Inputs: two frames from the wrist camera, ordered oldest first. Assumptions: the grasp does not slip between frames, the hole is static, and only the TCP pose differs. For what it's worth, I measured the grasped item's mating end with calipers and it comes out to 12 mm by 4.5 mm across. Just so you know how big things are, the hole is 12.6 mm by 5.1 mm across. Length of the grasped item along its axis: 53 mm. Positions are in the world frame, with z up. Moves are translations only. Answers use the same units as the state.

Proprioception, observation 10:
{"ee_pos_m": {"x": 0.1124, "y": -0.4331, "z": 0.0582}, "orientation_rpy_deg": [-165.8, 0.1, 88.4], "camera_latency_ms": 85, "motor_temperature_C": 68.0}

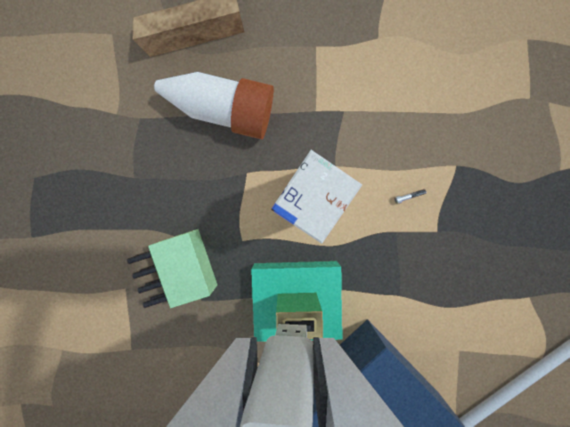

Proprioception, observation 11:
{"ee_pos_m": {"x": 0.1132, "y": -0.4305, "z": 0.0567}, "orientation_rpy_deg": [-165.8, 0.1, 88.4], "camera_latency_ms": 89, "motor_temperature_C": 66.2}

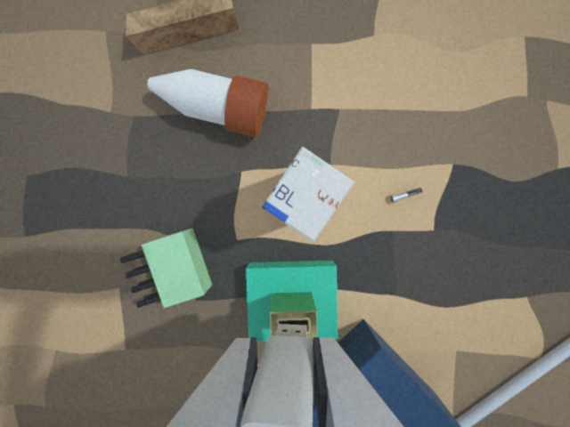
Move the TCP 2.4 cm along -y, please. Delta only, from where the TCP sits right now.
{"x": 0.0000, "y": -0.0240, "z": 0.0000}
